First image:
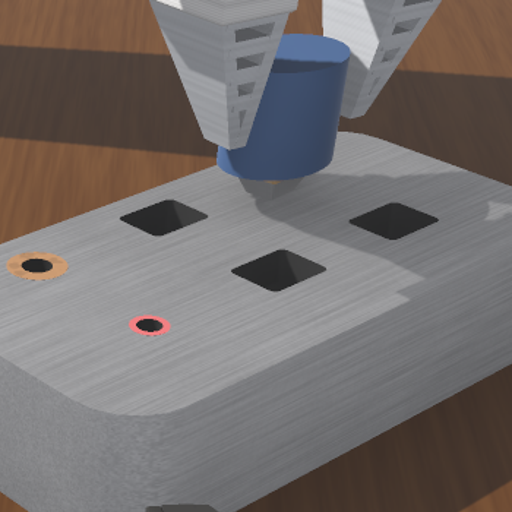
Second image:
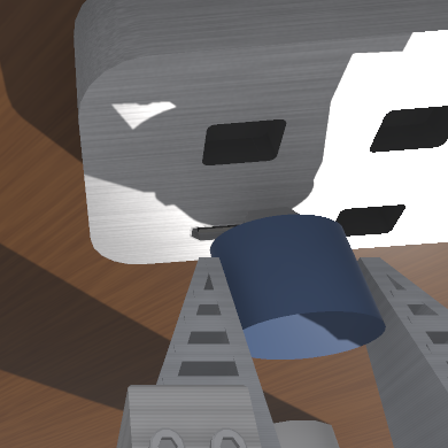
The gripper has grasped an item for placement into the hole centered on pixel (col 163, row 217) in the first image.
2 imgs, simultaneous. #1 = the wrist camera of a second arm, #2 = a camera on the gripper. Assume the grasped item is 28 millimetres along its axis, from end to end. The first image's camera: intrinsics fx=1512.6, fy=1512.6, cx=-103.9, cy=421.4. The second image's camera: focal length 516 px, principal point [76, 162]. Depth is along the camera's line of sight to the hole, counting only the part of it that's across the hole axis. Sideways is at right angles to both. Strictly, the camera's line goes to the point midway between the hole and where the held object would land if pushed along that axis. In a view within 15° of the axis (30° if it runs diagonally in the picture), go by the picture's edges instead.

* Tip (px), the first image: [270, 190]
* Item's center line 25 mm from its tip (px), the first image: [288, 66]
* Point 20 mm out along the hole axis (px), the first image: [172, 118]
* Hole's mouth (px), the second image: [366, 221]
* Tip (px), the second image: [267, 217]
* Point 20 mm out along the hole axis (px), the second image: [408, 301]
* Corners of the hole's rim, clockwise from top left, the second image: [340, 209], [408, 203], [390, 233], [327, 238]
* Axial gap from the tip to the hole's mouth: 1 mm
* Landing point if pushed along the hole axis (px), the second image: [266, 214]
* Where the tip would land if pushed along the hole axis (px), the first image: [269, 194]
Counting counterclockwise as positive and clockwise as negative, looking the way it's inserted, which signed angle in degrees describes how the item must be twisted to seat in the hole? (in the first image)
-7°
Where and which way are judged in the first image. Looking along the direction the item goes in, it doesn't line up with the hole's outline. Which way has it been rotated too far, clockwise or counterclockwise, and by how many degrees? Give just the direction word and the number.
counterclockwise 7
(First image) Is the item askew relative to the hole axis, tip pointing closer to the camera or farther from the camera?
Closer
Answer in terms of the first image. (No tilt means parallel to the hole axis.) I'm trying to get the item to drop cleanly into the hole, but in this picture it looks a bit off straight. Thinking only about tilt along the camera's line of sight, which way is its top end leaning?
Away from the camera
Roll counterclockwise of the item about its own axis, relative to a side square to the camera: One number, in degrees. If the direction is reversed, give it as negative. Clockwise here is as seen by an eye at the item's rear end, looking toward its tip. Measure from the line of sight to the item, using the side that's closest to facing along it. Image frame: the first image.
-31
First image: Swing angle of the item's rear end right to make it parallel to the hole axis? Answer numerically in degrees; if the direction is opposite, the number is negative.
-1
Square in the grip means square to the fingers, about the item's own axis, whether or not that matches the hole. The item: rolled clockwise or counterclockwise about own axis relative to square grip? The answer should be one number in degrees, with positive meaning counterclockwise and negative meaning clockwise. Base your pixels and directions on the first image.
12
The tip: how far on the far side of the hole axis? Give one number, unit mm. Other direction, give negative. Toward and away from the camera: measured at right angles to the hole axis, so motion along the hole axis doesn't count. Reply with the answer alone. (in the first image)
14
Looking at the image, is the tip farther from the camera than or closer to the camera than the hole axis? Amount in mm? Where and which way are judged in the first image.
Farther, 14 mm
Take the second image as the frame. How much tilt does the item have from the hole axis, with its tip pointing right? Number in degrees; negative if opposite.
2
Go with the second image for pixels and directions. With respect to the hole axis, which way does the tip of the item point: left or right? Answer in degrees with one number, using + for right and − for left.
2
